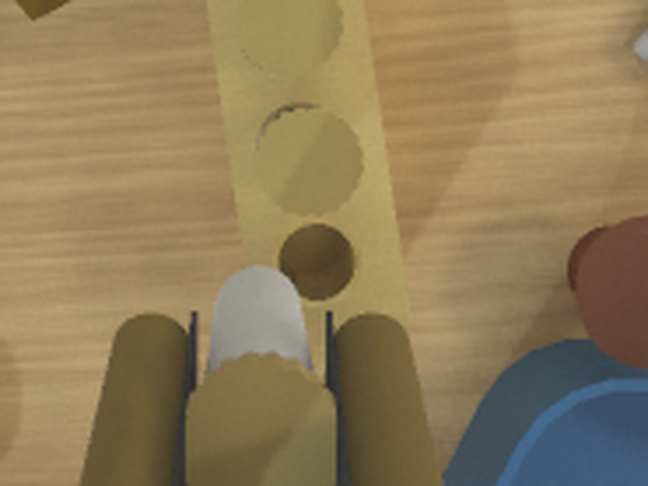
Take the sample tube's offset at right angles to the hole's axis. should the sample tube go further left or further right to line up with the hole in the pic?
further right

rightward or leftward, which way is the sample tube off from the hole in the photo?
leftward

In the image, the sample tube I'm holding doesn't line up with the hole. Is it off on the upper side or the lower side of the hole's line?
lower

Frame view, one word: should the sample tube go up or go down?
up
